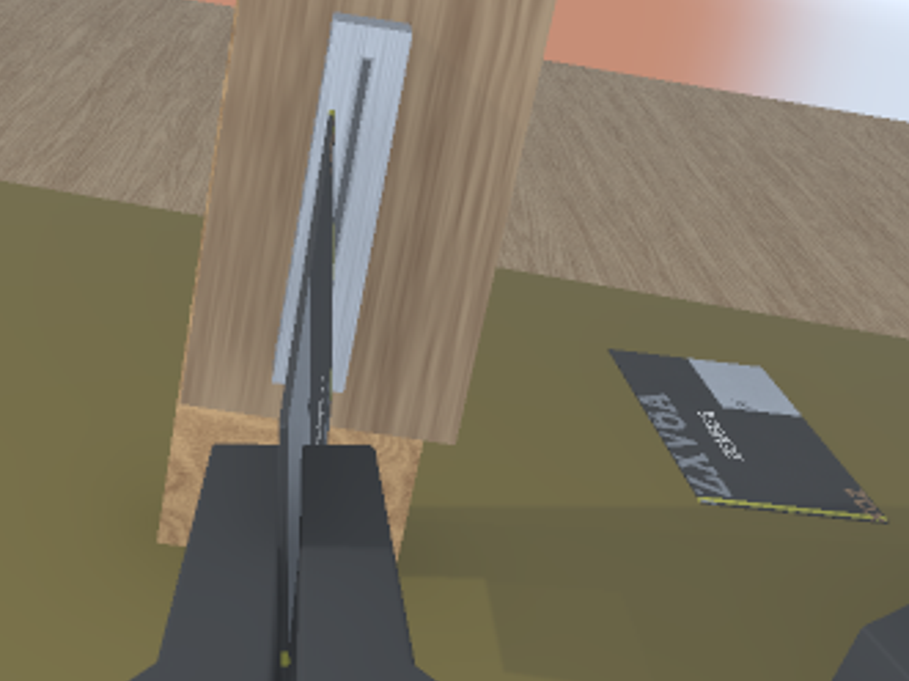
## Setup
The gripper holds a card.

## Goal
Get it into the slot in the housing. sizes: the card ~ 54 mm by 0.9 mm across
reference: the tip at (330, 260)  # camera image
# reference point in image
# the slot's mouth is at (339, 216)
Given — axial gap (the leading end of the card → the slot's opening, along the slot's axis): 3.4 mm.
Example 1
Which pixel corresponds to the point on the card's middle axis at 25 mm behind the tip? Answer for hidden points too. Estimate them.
(321, 338)

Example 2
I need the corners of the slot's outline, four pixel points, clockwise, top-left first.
(362, 65), (370, 66), (317, 355), (309, 354)

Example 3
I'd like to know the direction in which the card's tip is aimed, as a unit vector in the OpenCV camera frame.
[0.08, -0.36, 0.93]

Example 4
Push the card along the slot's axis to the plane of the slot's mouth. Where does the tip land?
(330, 252)

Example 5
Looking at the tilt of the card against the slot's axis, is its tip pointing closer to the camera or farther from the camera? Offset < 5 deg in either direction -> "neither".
neither

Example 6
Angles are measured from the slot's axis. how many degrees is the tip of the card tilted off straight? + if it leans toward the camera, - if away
+4°

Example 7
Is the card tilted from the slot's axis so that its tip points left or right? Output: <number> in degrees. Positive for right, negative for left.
+4

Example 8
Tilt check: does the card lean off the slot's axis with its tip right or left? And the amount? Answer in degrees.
4 deg right

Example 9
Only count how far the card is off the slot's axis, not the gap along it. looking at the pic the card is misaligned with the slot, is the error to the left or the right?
to the left

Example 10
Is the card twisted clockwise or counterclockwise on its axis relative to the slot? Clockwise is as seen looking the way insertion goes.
Counterclockwise

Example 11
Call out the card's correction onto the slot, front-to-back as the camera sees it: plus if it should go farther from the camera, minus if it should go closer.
-6.7 mm

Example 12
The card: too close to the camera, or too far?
Too far

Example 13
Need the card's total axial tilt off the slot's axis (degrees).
5
